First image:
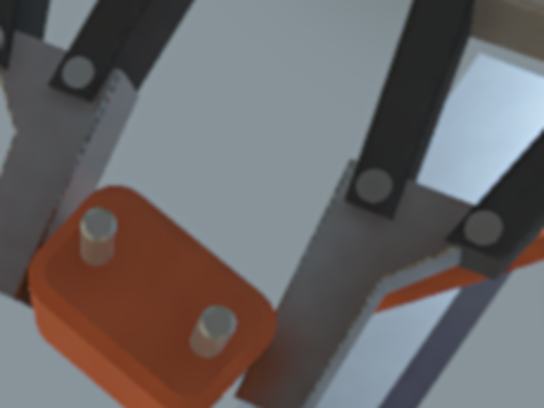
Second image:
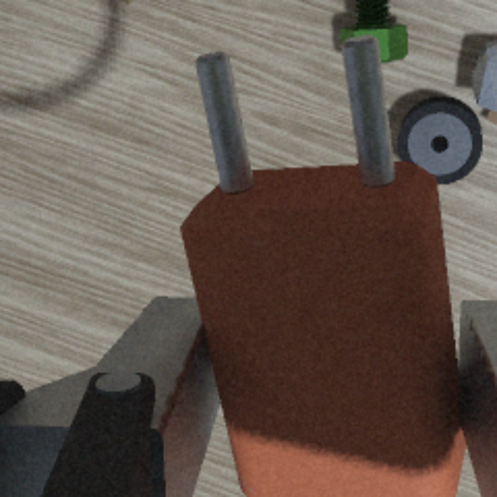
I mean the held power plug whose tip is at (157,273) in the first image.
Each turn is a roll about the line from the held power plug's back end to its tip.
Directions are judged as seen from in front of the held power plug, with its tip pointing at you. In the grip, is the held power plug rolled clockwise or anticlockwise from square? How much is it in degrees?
15° clockwise

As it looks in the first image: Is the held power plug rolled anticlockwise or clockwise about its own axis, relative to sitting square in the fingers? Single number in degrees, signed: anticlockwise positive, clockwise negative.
-15

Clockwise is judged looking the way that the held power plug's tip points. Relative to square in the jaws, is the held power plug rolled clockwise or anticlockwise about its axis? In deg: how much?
15° anticlockwise
